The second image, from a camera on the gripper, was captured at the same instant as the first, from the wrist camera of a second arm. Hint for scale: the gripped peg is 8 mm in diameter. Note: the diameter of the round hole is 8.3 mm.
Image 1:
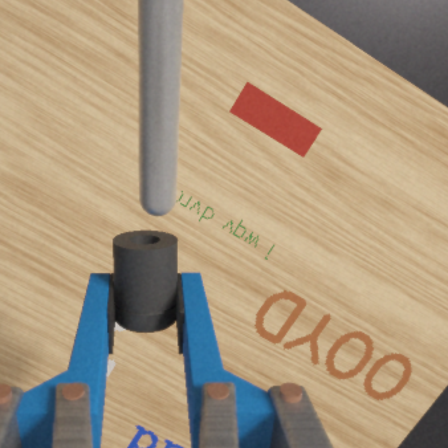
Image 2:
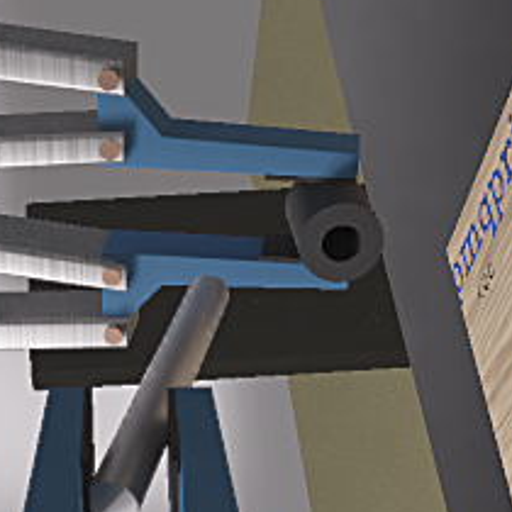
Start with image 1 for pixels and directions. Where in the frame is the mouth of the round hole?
(145, 239)
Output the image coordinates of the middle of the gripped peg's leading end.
(157, 213)
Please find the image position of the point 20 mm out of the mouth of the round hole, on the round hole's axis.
(144, 165)
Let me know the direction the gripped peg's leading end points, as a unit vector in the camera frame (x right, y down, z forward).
[0.00, 0.81, 0.59]
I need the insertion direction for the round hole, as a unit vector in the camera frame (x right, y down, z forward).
[0.01, 0.93, 0.37]
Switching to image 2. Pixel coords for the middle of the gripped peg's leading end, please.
(211, 286)
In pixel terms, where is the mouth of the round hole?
(341, 243)
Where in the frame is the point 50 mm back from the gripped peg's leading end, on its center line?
(152, 415)
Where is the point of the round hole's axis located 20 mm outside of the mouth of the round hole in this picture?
(358, 283)
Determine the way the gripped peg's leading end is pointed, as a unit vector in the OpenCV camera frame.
[0.26, -0.49, 0.83]
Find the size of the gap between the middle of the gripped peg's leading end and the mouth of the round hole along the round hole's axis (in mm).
15 mm
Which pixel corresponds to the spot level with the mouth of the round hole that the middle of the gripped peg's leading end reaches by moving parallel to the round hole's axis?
(207, 257)
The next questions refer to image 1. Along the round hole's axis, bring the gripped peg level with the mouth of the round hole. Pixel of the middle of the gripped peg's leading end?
(157, 276)
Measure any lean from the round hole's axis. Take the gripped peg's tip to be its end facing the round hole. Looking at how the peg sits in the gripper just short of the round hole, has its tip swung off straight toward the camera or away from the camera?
Its tip has swung 15° away from the camera.
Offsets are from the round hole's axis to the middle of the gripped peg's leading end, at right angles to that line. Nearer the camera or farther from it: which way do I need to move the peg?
Farther from it.
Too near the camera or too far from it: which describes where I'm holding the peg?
Too near the camera.
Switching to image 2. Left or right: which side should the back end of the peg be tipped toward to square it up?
Right
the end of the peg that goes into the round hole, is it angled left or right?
right
